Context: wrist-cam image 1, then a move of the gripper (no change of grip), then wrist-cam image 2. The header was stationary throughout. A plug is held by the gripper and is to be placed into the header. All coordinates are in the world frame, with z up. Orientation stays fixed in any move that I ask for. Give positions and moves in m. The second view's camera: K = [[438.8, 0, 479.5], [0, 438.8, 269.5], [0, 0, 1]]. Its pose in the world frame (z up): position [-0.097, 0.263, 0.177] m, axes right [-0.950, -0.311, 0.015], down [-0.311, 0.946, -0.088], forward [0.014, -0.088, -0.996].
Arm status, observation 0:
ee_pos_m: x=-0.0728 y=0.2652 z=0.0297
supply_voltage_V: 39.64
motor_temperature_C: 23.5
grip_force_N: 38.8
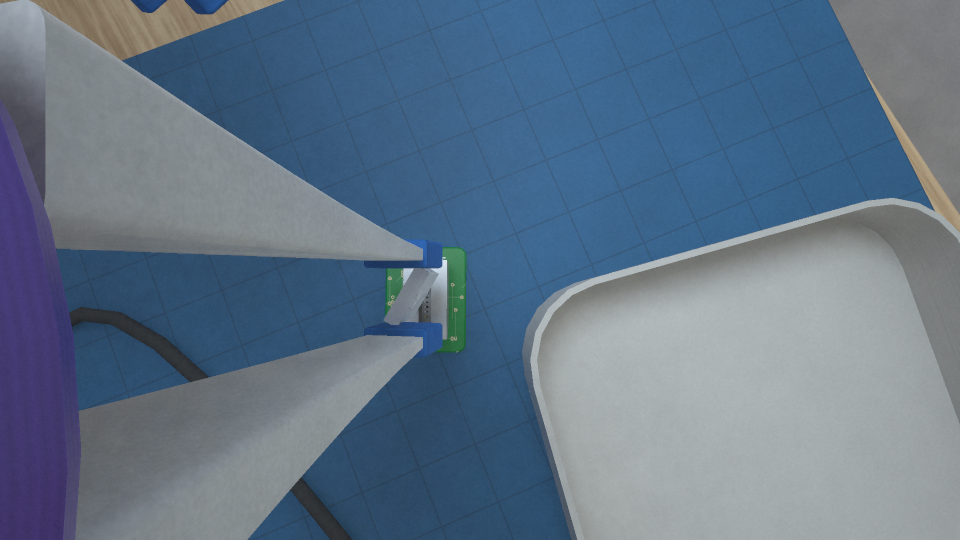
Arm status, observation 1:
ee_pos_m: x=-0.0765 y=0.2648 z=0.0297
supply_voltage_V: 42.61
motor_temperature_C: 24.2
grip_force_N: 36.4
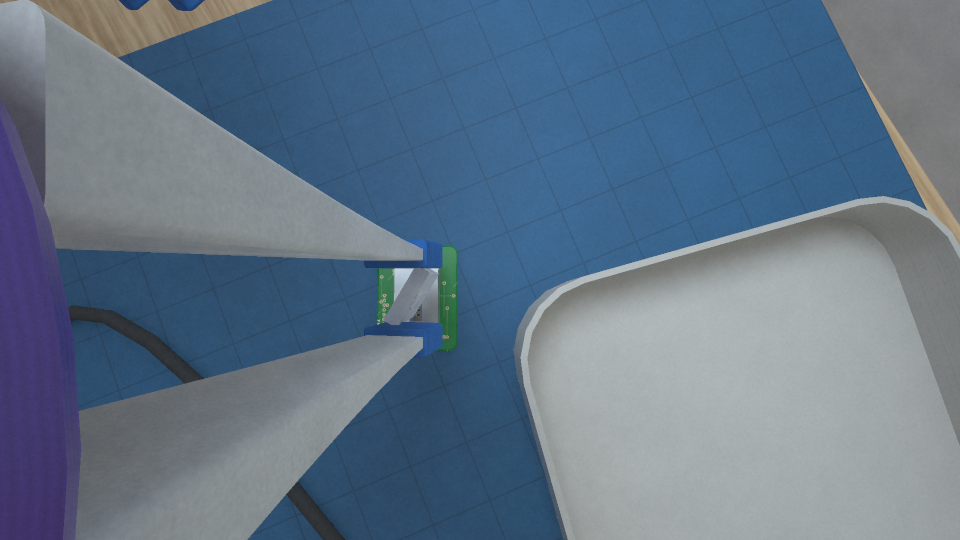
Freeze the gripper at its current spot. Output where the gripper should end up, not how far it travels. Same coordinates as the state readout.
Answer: x=-0.0765 y=0.2648 z=0.0297

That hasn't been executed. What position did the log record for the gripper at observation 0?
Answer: x=-0.0728 y=0.2652 z=0.0297

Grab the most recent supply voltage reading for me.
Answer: 42.61 V
